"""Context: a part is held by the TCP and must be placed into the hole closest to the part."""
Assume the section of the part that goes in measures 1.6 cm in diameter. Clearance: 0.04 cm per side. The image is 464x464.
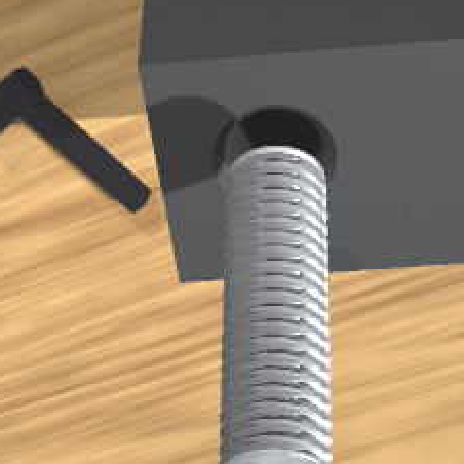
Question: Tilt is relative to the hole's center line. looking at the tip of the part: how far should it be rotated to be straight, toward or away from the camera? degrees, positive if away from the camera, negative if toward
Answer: +12°
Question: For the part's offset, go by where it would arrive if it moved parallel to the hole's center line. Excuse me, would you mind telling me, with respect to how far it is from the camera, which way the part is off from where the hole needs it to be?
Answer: Too near the camera
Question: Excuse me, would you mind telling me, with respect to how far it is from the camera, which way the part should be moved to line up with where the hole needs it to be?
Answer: Farther from the camera
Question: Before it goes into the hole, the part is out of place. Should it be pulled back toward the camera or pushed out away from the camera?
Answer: Pushed out
